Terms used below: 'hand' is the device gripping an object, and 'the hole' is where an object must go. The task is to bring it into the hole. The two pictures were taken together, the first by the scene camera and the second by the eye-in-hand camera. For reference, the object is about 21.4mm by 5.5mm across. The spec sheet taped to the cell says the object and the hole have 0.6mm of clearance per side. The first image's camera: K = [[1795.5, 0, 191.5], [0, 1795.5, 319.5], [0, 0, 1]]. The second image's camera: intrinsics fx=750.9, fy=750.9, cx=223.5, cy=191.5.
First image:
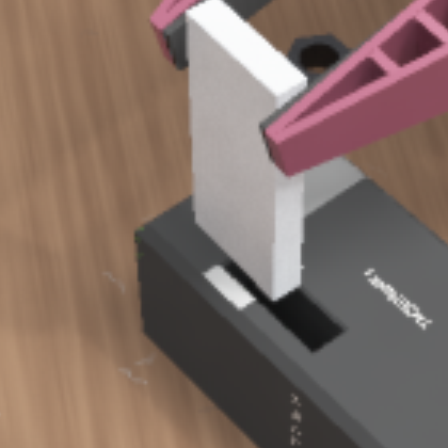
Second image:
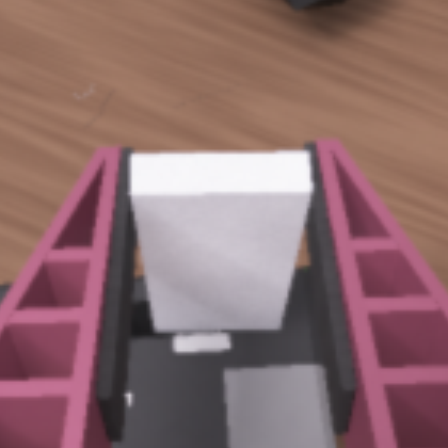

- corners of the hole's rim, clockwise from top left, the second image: (94,303), (222,295), (225,331), (94,339)
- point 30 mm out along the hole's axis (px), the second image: (147,240)
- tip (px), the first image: (246,253)
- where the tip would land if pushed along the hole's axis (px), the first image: (246,257)
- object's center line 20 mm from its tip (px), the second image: (218,268)
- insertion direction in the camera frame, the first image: [0.03, 0.60, 0.80]
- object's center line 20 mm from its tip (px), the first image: (246,172)
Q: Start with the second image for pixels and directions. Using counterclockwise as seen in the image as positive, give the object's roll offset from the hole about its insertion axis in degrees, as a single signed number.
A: -2.6
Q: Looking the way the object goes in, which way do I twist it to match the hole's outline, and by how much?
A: Counterclockwise, 2.6°
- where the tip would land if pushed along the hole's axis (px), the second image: (217,318)
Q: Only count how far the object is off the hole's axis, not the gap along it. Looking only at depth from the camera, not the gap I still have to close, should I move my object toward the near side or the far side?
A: Toward the far side.
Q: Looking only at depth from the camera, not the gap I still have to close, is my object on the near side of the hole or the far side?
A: It's on the near side.
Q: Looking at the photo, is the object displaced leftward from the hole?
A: No
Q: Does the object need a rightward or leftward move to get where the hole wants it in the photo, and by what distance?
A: Leftward, 10 mm
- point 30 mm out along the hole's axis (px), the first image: (285,174)
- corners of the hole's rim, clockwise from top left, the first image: (222,265), (253,245), (344,329), (313,351)
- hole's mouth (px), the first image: (282,297)
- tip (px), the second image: (217,315)
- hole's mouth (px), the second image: (159,317)
